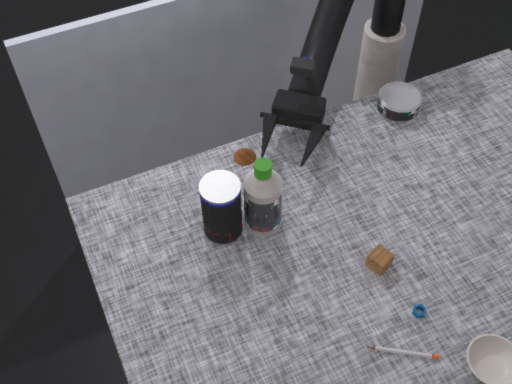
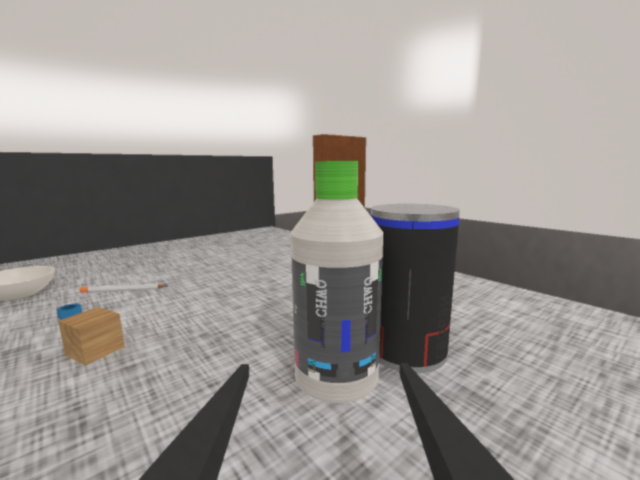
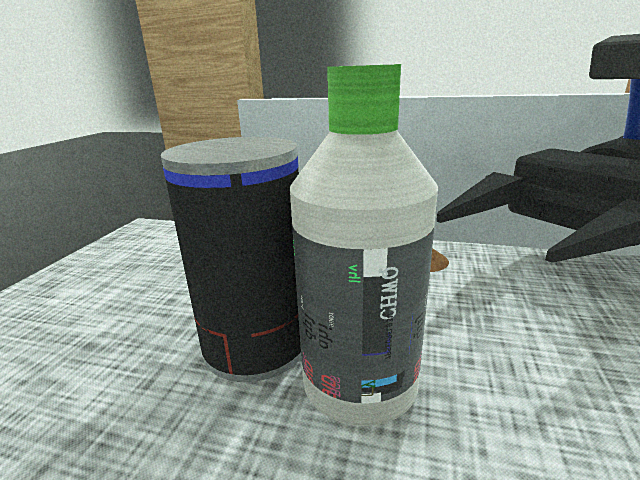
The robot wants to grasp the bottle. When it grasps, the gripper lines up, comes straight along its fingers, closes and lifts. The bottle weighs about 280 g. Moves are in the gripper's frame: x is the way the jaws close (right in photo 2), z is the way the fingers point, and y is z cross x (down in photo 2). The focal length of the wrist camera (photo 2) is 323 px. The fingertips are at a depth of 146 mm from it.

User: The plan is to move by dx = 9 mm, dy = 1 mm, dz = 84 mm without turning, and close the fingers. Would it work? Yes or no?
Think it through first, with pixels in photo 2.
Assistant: Open fingertips: (288, 297) and (384, 297)
Their height above the table: 64 mm
Way in: clear.
The fingers overlap it by 27 mm from their tips.
Width at the pads: 61 mm
Once gripped, the pads press on it about 10° from head-on.
Weight: about 280 g
Center of mass: (336, 294)
The pads can hold that.
Answer: Yes

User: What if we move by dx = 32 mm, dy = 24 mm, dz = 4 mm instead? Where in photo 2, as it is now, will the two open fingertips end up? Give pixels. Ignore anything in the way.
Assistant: (320, 406) and (461, 406)

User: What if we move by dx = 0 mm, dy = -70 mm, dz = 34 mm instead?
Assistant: (256, 206) and (389, 205)

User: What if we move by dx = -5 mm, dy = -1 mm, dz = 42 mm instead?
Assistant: (257, 322) and (374, 322)
